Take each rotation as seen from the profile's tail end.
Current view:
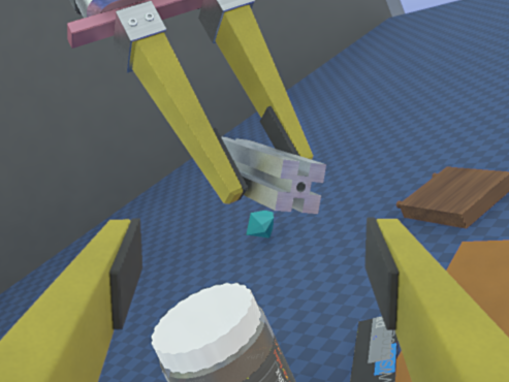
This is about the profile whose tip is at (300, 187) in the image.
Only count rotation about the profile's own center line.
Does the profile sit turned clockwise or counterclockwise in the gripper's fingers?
Counterclockwise
